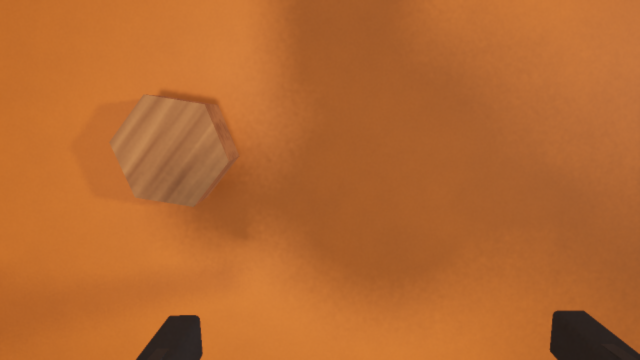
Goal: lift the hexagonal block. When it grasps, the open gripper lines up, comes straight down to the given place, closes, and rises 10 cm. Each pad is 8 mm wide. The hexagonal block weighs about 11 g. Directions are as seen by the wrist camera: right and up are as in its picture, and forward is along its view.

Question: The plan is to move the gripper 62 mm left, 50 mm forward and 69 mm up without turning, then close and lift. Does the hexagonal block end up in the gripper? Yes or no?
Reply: No

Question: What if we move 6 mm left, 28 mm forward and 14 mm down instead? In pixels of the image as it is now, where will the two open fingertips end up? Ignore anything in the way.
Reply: (209, 344) and (477, 342)

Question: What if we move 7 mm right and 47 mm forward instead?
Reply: (260, 283) and (493, 280)

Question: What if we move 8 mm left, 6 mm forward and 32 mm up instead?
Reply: (175, 199) and (502, 193)

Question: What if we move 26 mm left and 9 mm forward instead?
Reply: (111, 322) and (428, 318)

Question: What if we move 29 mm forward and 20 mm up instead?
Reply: (229, 234) and (495, 230)

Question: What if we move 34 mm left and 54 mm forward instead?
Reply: (151, 279) and (371, 276)

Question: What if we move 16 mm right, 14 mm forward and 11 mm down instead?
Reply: (274, 354) and (578, 351)
